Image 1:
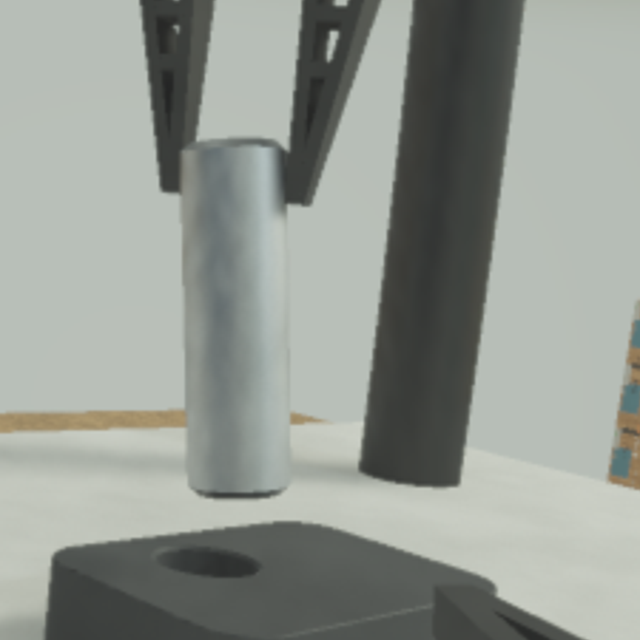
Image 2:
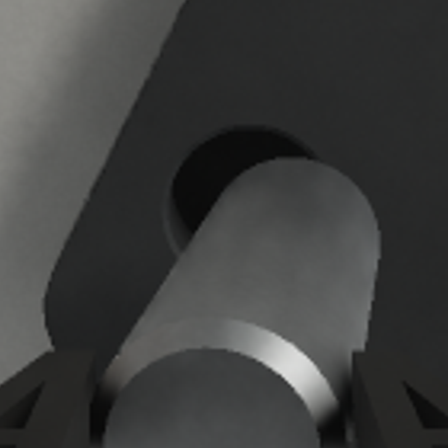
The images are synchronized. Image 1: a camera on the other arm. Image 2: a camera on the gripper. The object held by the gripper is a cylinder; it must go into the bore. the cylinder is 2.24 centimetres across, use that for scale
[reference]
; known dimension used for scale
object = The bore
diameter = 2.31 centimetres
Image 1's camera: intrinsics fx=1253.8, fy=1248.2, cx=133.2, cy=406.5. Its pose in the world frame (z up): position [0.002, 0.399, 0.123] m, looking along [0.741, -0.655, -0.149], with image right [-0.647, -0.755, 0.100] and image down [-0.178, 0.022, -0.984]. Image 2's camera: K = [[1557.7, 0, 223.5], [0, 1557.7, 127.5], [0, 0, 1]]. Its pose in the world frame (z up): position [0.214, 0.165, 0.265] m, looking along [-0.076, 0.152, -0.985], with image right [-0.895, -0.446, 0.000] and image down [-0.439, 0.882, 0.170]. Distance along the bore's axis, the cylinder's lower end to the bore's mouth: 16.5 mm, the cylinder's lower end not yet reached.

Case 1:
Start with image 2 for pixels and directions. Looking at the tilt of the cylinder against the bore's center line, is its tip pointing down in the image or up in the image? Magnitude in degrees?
0°

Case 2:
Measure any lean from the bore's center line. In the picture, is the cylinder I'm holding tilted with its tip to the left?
No
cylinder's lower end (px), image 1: (239, 492)
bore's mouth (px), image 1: (206, 560)
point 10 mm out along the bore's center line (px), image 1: (211, 516)
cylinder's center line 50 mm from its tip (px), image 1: (234, 261)
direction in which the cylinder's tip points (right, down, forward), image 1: [0.03, 0.99, 0.10]
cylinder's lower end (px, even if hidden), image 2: (294, 238)
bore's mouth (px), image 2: (249, 210)
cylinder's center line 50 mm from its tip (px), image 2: (247, 359)
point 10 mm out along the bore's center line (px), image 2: (250, 226)
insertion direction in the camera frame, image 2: [0.00, -0.17, 0.99]
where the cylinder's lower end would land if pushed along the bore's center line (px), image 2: (289, 210)
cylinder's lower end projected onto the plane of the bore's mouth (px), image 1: (230, 566)

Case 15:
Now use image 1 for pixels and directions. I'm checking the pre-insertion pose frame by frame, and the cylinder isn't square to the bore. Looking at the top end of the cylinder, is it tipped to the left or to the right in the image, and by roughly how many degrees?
To the left, about 8°

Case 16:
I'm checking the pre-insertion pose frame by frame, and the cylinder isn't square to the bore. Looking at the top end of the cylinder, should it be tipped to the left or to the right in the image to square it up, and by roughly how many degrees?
To the right, about 8°
